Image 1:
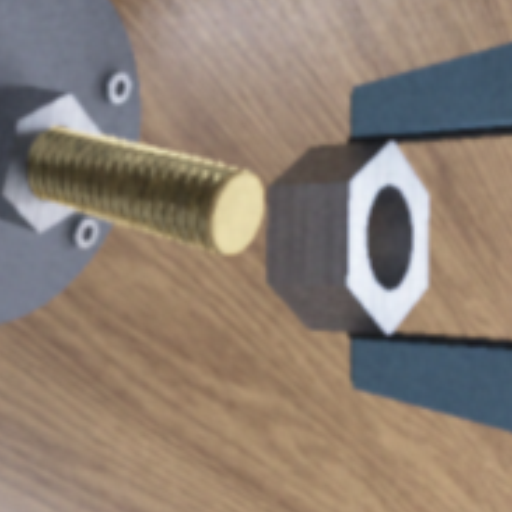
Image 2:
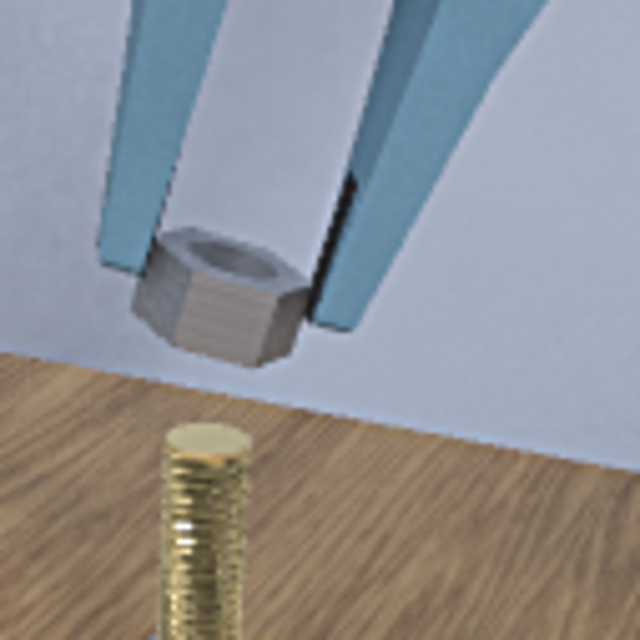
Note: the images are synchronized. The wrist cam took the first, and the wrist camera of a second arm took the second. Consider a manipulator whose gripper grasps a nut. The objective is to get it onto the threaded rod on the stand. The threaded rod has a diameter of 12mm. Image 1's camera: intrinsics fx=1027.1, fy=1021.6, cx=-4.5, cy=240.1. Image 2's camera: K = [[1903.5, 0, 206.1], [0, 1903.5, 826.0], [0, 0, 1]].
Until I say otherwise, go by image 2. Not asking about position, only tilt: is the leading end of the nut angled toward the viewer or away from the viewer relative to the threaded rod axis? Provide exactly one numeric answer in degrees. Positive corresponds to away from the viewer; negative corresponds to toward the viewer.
0

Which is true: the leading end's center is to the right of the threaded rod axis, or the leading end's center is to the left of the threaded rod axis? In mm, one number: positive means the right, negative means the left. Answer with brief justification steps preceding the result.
Leading end at (210, 334), threaded rod at (208, 438)
Gap along the axis ≈ 12.8 mm
Pushed straight on, it lands at (205, 426)
Its miss has a component of 3.1 px to the left
Scale that way ≈ 7.44 px/mm
Offset = 3.1 / 7.44 = 0.4 mm
=> -0.4

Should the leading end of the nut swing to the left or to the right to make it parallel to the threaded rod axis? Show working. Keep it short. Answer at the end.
Leading end at (210, 334)
10 mm back along its center line: (232, 261)
If it were straight, that would be at (213, 258)
The difference has a component of 19.1 px to the right
At about 7.76 px/mm, that's 19.1 / 7.76 = 2.5 mm
Its tail end leans asin(2.5 / 10) = 14° that way, so its leading end points to the left
=> right

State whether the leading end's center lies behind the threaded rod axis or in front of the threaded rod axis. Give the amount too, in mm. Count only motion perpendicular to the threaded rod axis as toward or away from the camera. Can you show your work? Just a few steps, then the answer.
Image 2: leading end at (210, 334), threaded rod at (208, 438)
Image 1: leading end at (307, 237), threaded rod at (239, 214)
Let g be the gap along the axis, d the offset away from image 2's camera, and s the offset to the right in image 2
s ≈ -0.4 mm
In image 2 it looks 13.4 mm out along the axis: 0.93 g + 0.37 d = 13.4
In image 1 it looks 8.5 mm out along the axis: 0.84 g - 0.54 d - 0.02 s = 8.5
Solving: g = 12.8 mm, d = 4.1 mm
=> behind, 4.1 mm
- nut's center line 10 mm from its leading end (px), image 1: (388, 237)
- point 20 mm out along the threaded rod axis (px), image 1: (380, 252)
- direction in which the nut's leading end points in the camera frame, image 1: [-0.70, 0.00, 0.72]
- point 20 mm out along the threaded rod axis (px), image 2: (215, 289)
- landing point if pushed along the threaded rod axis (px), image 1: (220, 213)
